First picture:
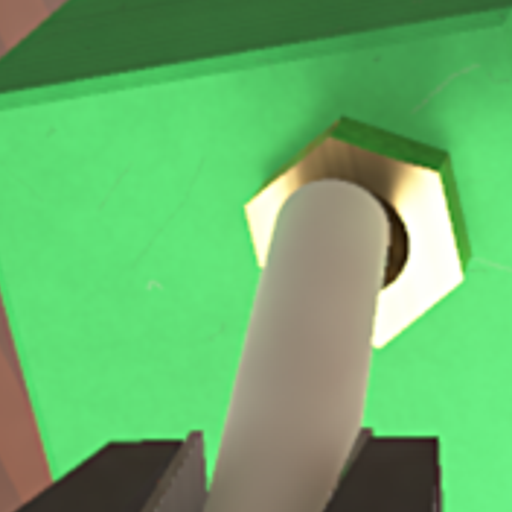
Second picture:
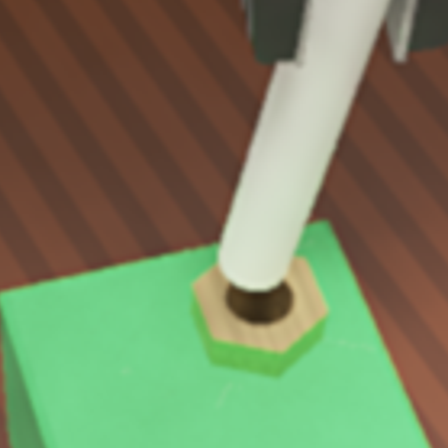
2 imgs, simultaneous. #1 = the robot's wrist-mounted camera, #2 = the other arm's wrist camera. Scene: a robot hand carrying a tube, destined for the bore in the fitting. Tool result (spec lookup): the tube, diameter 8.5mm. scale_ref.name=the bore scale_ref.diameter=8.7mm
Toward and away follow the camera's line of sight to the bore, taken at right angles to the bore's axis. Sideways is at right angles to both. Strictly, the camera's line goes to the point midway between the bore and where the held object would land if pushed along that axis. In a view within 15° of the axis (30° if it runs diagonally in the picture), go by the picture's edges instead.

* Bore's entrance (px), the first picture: (354,243)
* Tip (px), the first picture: (330,232)
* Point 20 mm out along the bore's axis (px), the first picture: (297,346)
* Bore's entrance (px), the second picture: (259,298)
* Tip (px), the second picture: (253,259)
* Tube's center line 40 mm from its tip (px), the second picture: (335,21)
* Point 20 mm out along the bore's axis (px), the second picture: (275,182)
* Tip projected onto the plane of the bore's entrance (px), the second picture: (250,282)
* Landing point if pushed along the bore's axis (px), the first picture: (342,212)

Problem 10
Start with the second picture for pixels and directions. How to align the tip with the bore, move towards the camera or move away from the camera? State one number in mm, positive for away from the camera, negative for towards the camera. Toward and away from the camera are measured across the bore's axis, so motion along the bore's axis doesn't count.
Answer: -2.2

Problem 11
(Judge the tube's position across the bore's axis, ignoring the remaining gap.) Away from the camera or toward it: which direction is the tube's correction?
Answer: Toward the camera.

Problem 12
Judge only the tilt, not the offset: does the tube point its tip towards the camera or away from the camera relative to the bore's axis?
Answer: Away

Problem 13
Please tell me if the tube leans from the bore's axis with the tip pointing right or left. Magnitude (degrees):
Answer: Left, 8°

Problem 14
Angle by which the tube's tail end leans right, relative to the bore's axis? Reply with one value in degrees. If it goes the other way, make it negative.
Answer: 8

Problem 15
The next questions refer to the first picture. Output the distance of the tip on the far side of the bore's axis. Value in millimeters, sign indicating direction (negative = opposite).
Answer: -1.7

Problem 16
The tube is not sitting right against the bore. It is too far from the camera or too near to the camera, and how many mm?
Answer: Too near to the camera, by 1.7 mm.

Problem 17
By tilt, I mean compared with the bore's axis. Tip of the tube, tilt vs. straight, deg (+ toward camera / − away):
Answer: 2°

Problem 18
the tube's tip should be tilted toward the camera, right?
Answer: no
